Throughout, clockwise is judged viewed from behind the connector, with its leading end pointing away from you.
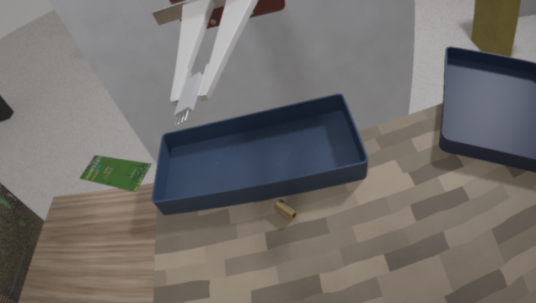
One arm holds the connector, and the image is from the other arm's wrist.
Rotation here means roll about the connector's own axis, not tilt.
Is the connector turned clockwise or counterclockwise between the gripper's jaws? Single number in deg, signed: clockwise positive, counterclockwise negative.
22
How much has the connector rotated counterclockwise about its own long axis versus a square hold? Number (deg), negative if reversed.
-22
